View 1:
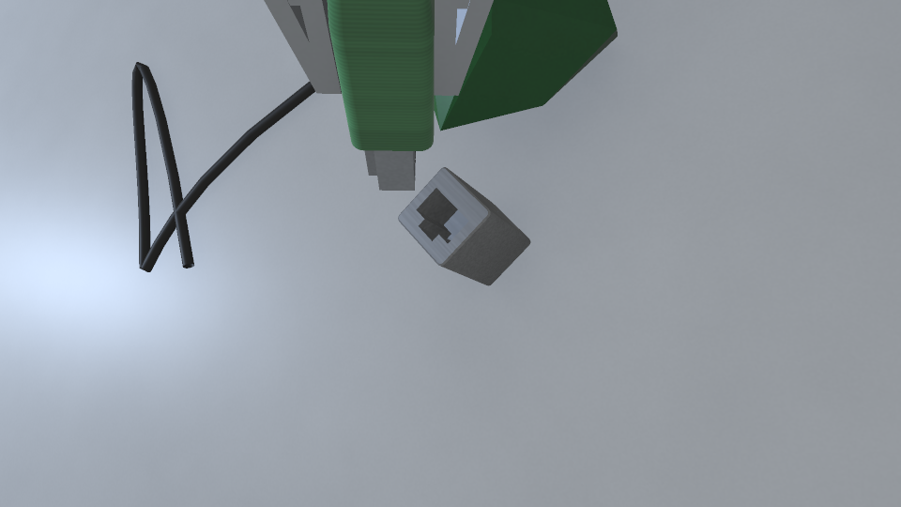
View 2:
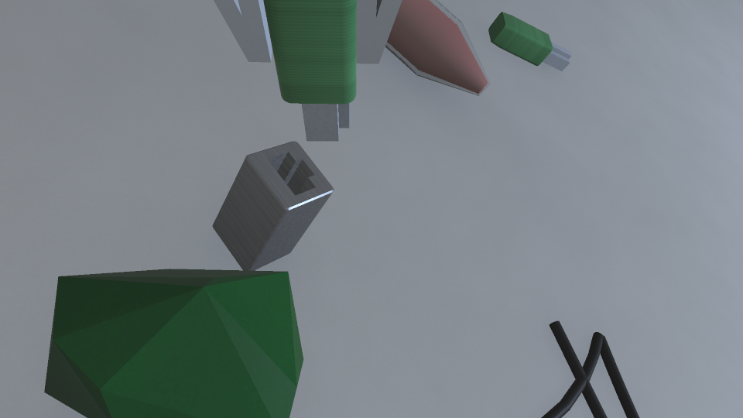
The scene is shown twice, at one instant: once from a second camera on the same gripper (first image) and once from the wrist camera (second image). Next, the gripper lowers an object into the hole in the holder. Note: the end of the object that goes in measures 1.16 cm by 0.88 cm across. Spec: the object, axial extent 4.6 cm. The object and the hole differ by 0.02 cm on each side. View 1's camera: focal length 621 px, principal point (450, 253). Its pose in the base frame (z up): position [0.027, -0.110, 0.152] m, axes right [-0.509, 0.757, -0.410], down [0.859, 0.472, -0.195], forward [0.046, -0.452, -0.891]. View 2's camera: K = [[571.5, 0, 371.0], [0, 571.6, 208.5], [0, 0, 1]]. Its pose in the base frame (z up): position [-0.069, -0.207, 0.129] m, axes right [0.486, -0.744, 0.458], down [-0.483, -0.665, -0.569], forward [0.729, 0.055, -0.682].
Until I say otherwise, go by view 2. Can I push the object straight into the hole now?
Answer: No. Swing the object's back end 19 deg right and 22 deg away from the camera, pivoting on its leading end. Twist it 39 deg counterclockwise, as seen from its back end. Move the object 4 mm away from the camera. Then push it straight in.
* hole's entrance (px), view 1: (441, 215)
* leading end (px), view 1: (398, 165)
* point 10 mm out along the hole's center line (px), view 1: (421, 203)
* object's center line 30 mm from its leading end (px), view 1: (388, 51)
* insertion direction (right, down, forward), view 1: [0.41, 0.20, 0.89]
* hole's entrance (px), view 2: (291, 172)
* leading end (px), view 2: (323, 118)
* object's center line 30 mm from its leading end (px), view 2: (314, 12)
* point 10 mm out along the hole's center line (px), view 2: (307, 146)
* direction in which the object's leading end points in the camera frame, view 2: [-0.03, 0.44, 0.90]
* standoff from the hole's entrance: 23 mm
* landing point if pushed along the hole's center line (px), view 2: (285, 183)
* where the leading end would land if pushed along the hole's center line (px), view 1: (447, 197)
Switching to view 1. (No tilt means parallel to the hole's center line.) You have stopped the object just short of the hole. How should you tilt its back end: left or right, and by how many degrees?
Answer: Left, 25°
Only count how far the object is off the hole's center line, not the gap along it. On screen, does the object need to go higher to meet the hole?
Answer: No
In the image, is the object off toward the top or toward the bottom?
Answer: Top
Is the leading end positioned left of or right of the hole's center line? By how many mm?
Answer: right, 1 mm
